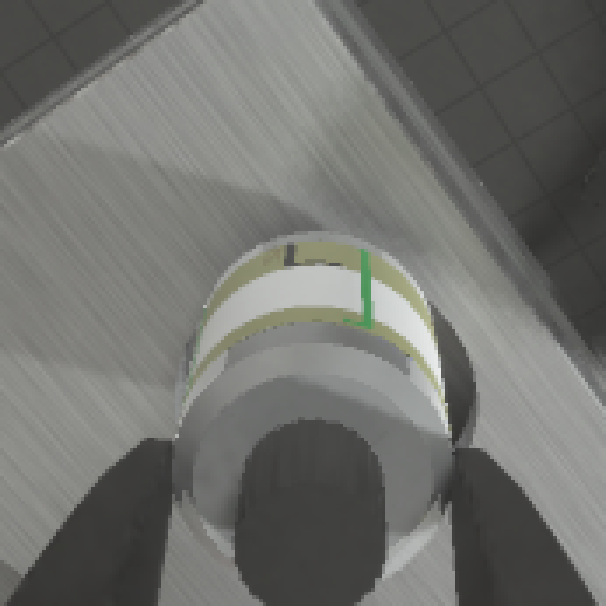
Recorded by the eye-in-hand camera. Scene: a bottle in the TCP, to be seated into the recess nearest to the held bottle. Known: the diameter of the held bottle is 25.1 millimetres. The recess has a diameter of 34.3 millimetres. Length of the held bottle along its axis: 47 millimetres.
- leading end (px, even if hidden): (317, 336)
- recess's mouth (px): (326, 405)
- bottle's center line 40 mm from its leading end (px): (311, 512)
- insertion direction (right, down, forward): [0.02, -0.34, 0.94]
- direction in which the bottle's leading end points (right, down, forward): [-0.04, -0.34, 0.94]
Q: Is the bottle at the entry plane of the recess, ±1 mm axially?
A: no
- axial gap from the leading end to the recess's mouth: 4.8 mm
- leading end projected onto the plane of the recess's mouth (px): (320, 319)
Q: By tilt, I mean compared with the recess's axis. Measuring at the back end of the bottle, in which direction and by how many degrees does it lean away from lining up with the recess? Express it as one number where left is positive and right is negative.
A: -3°
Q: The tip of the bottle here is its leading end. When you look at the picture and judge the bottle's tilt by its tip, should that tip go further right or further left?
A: The tip should go further right.
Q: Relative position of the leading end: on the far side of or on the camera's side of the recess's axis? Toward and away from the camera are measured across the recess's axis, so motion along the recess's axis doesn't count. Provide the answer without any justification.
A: camera's side
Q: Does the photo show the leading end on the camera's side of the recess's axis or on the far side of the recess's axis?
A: camera's side
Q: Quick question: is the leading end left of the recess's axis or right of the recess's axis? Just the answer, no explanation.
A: left
